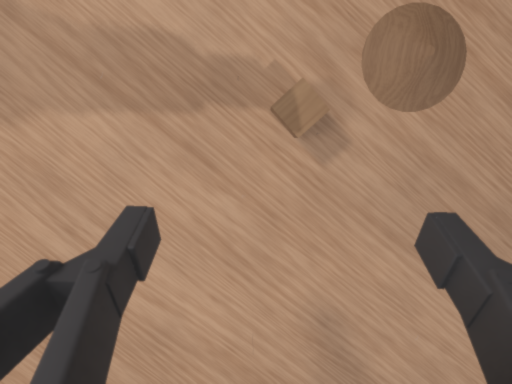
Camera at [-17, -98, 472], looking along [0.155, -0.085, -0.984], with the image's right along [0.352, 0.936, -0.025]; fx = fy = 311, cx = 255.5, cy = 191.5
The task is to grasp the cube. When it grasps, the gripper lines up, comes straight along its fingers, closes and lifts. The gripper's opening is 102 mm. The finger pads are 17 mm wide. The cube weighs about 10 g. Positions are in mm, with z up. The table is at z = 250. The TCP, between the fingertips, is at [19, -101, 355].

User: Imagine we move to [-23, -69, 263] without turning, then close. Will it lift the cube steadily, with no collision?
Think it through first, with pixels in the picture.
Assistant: Open fingertips: [224, 110] and [381, 112]
Their height above the table: 13 mm
Way in: clear.
The fingers overlap it by 18 mm from their tips.
Width at the pads: 35 mm
Once gripped, the pads press on it head-on.
Weight: about 10 g
Center of mass: [298, 109]
The pads can hold that.
Answer: Yes
